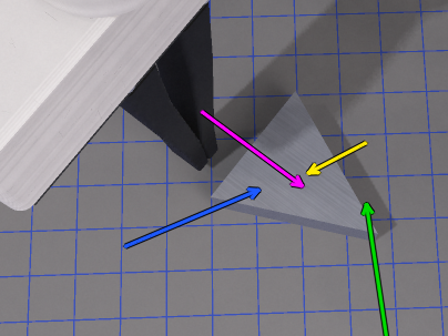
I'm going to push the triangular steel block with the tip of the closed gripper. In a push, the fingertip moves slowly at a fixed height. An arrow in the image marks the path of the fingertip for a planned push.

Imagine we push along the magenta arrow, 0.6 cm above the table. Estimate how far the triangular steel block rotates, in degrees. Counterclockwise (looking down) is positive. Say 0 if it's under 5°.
0
